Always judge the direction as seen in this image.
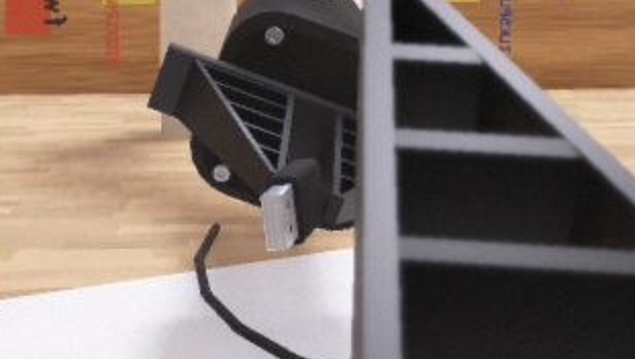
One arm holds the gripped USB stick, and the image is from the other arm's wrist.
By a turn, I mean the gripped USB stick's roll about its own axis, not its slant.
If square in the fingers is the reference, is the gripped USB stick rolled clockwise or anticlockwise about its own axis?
anticlockwise
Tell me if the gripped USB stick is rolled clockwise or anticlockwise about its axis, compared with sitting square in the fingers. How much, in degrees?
anticlockwise, 29 degrees
